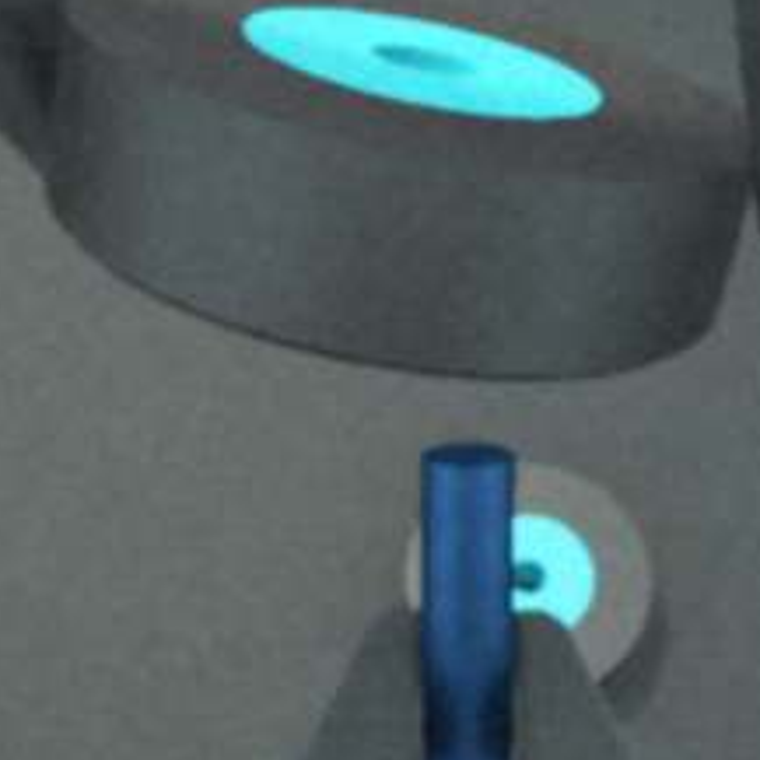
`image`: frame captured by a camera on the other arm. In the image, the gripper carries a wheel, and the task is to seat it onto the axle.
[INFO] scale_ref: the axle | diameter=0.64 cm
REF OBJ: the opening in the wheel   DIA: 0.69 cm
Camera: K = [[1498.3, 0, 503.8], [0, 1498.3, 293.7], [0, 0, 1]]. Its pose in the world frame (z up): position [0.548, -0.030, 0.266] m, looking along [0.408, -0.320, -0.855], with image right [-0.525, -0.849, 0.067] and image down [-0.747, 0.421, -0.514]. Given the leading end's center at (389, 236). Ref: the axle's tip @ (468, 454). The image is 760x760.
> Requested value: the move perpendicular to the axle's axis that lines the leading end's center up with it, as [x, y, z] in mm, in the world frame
[-2.9, -4.3, 0.6]
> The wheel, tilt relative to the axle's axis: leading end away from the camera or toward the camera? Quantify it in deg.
away, 12.4°
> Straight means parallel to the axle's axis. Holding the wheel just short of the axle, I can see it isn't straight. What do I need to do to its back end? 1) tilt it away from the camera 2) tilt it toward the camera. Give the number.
1
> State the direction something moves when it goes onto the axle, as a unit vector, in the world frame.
[-0.67, 0.37, -0.64]
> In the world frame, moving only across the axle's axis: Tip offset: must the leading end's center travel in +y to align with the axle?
no
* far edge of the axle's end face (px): (467, 442)
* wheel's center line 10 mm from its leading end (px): (418, 90)
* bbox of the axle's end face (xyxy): [421, 442, 515, 467]
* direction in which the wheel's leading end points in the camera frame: [-0.21, 0.91, 0.35]
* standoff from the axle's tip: 15 mm
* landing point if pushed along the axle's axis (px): (390, 452)
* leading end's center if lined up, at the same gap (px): (469, 238)
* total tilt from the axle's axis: 16.6°
